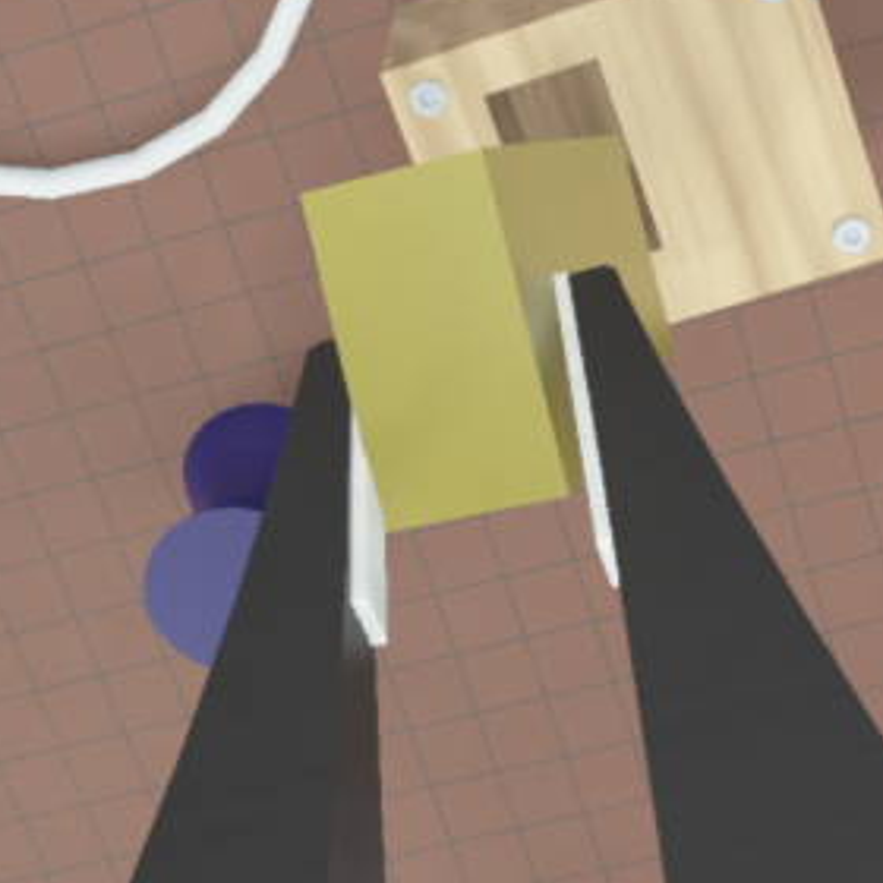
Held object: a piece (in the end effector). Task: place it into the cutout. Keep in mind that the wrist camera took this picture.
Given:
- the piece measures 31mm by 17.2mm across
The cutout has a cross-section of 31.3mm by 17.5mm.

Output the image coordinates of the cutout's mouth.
[574, 172]
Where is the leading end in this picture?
[587, 256]
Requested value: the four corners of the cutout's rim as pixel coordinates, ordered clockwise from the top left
[483, 95], [597, 57], [664, 248], [552, 283]
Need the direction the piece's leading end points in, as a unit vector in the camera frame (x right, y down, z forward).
[0.27, 0.01, 0.96]
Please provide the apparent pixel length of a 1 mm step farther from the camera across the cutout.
6.4
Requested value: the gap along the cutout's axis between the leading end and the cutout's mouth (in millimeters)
14
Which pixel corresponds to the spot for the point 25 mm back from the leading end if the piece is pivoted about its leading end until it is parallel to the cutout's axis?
[597, 330]
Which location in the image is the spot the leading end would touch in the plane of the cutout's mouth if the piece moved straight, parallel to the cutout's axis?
[583, 221]
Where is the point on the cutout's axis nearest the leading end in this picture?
[578, 205]
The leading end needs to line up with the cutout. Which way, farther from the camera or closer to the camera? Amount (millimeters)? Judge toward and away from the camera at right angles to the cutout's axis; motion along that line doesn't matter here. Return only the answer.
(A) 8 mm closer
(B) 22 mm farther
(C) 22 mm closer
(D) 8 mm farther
A
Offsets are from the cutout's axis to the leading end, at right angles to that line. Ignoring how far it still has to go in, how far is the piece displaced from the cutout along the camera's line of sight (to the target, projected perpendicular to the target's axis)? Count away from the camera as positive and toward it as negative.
+8 mm
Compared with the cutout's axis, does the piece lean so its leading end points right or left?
right
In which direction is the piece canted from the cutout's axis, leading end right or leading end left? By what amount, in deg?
9° right
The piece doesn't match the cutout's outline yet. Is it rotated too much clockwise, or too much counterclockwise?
It's rotated too much clockwise.
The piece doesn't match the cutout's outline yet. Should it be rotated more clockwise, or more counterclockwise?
It should be rotated more counterclockwise.
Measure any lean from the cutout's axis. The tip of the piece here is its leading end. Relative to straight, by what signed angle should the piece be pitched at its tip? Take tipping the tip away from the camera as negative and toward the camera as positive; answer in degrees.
+19°
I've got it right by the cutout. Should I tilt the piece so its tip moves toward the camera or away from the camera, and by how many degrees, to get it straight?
Tip toward the camera, 19°
